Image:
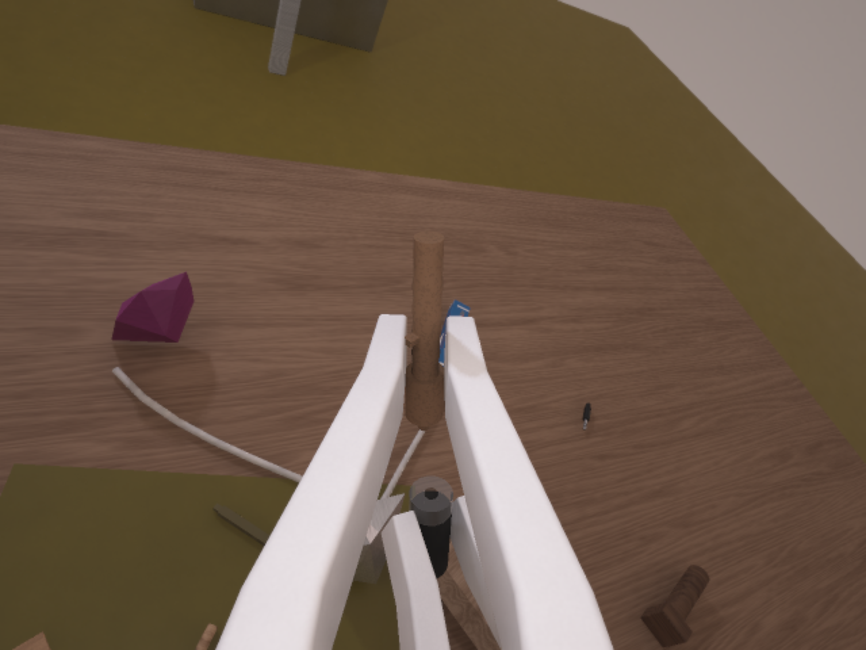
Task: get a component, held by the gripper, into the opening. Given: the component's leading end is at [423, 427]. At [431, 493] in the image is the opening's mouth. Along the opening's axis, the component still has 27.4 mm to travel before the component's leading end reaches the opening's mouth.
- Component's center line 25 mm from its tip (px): [425, 368]
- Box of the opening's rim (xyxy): [424, 487, 438, 499]
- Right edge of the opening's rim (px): [438, 493]
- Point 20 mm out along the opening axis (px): [432, 453]
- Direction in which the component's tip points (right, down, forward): [-0.04, 0.84, 0.54]
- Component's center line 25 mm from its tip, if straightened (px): [425, 368]
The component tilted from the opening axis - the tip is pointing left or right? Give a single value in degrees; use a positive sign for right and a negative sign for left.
0.0
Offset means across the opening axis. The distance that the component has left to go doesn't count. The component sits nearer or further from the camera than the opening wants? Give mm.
Further, 4.4 mm.
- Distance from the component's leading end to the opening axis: 5.5 mm
